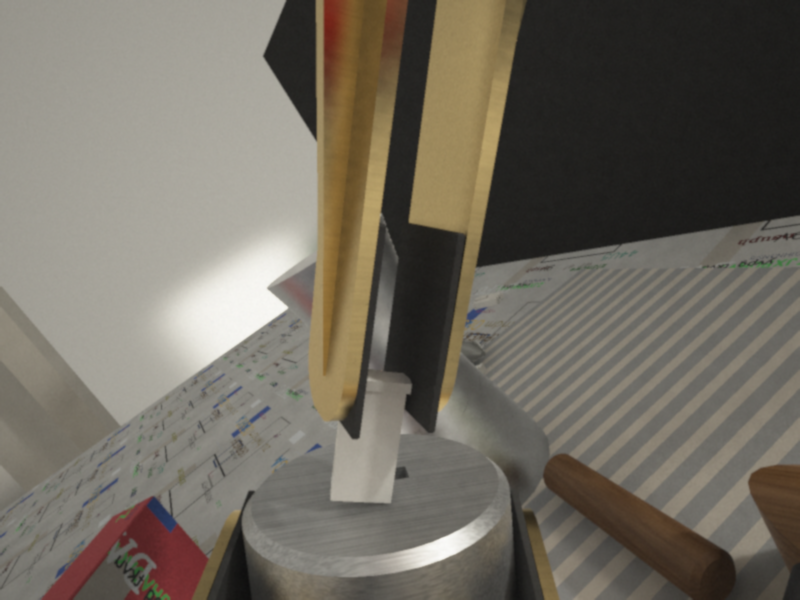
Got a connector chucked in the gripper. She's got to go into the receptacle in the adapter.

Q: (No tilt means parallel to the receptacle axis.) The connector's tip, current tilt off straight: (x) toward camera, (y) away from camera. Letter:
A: y
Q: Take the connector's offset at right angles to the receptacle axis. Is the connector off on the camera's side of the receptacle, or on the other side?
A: the camera's side
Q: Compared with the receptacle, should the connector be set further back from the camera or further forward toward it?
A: Further back
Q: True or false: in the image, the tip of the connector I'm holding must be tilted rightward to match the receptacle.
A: True
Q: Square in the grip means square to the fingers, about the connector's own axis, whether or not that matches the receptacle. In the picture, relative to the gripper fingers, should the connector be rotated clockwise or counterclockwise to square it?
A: It should be rotated counterclockwise.
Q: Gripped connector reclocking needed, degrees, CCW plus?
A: +17.8°
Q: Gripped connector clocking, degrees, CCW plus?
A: -17.8°
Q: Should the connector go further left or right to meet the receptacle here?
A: right
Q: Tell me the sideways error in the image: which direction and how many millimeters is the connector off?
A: Left, 5 mm
